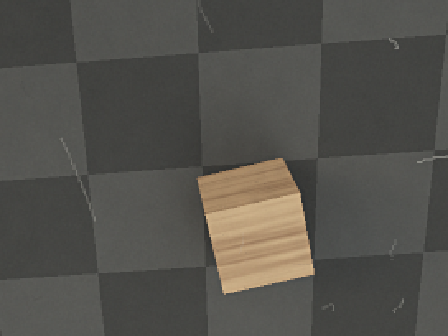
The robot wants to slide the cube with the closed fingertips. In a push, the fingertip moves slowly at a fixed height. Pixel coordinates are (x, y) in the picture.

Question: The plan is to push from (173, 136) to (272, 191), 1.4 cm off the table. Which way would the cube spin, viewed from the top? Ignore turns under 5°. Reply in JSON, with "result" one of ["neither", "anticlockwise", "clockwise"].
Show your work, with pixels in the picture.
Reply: In the picture, it goes mostly right.
The center of mass is at (253, 224). Projected to the push's height, it's at (256, 231).
The push's line passes above the center of mass.
Pushing right, above the center of mass, turns it clockwise.
Answer: {"result": "clockwise"}
